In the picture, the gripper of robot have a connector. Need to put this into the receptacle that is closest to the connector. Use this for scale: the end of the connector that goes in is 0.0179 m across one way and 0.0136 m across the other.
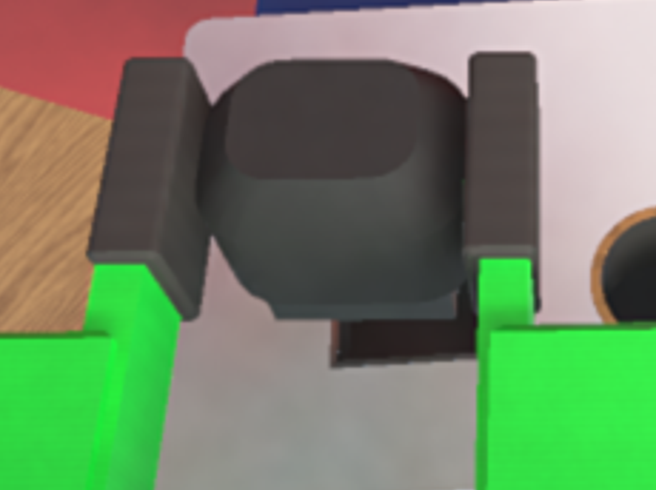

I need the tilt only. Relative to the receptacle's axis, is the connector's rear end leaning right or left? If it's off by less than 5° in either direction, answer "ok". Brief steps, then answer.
Tip at (371, 258)
20 mm back along its center line: (339, 164)
If it were straight, that would be at (339, 164)
The difference has a component of 0.2 px left
At about 11.39 px/mm, that's 0.2 / 11.39 = 0.0 mm
Its rear end leans asin(0.0 / 20) = 0° that way
Answer: ok
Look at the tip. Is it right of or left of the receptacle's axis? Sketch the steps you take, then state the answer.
Tip at (371, 258), receptacle at (422, 295)
Gap along the axis ≈ 12.5 mm
Pushed straight in, it lands at (387, 305)
Its miss has a component of 36.5 px left
Scale that way ≈ 9.15 px/mm
Offset = 36.5 / 9.15 = 4.0 mm
Answer: Left
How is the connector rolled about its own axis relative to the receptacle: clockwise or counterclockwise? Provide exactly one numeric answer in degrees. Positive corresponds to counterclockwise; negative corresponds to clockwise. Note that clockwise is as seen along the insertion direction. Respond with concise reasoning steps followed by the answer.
Across its tip, its midline runs from (284, 259) to (458, 257)
Matched to the receptacle, that would run from (283, 263) to (458, 253)
So it's rolled about 3° clockwise
Answer: -3
